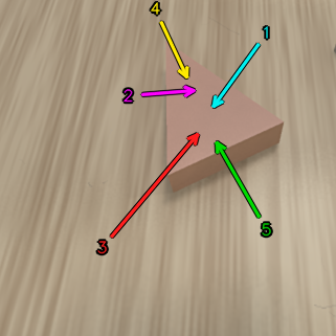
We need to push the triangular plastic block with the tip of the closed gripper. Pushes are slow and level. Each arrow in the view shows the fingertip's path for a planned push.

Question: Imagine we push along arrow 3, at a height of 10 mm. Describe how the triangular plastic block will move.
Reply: It slides, and turns counterclockwise by about 30° (seen from above).
